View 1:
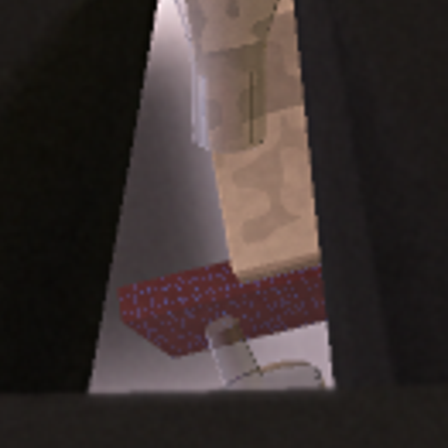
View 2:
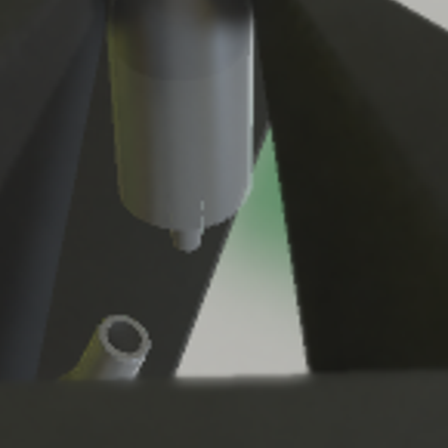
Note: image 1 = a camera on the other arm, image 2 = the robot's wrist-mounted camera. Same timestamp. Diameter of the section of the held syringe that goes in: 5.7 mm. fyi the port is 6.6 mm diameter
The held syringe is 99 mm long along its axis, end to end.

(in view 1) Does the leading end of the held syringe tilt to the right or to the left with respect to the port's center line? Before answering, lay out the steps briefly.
Leading end at (220, 324)
10 mm back along its center line: (247, 388)
If it were straight, that would be at (221, 386)
The difference has a component of 25.6 px to the right
At about 7.03 px/mm, that's 25.6 / 7.03 = 3.6 mm
Its tail end leans asin(3.6 / 10) = 21° that way, so its leading end points to the left
Answer: Left
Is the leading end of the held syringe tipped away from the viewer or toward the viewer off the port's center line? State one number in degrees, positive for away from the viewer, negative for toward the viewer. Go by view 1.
+10
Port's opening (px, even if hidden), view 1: (228, 139)
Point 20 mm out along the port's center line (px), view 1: (230, 270)
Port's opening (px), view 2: (124, 336)
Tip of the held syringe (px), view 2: (186, 240)
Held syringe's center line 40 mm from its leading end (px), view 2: (180, 35)
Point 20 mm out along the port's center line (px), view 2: (165, 261)
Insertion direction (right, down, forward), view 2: [-0.39, 0.80, 0.45]
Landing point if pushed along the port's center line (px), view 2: (127, 347)
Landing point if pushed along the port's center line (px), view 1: (217, 144)
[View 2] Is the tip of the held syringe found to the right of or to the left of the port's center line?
Right
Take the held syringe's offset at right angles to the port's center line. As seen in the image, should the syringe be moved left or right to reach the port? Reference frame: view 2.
Left
